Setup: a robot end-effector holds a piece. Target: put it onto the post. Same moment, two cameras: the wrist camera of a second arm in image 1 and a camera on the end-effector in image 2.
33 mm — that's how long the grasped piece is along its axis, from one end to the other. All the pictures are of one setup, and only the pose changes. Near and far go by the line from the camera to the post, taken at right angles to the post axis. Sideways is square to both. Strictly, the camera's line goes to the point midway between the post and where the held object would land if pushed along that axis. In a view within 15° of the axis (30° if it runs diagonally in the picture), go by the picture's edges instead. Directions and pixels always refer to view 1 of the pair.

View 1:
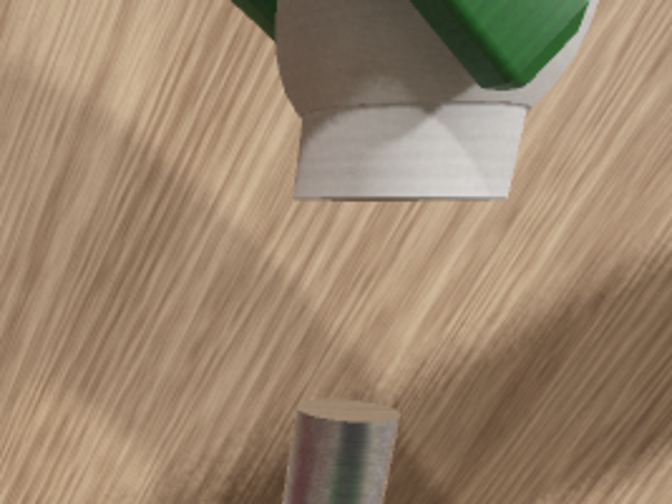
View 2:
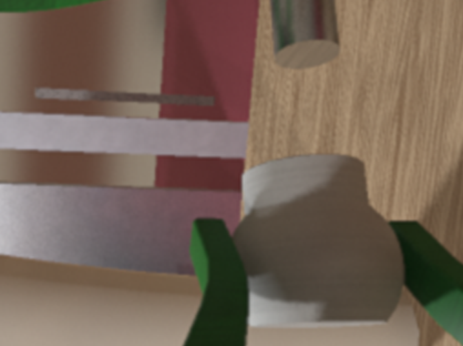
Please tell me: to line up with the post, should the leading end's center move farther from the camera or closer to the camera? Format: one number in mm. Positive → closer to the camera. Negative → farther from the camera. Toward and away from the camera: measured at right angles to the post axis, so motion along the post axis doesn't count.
-3.1
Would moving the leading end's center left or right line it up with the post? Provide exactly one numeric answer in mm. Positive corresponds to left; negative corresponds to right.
1.4
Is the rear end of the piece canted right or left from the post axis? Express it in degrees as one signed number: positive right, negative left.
0
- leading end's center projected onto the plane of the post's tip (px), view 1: (357, 415)

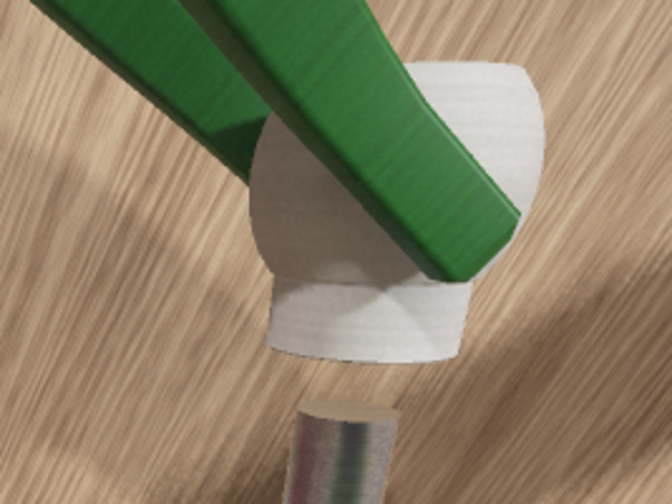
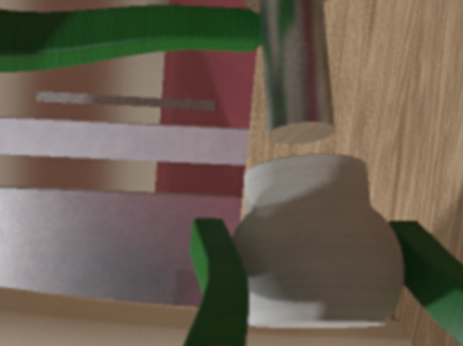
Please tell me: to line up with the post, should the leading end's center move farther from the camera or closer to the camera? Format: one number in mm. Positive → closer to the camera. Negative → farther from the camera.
0.0
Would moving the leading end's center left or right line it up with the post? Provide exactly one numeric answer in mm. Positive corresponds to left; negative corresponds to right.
0.0
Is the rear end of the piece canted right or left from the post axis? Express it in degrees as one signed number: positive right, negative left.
0
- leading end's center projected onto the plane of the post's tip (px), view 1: (347, 410)
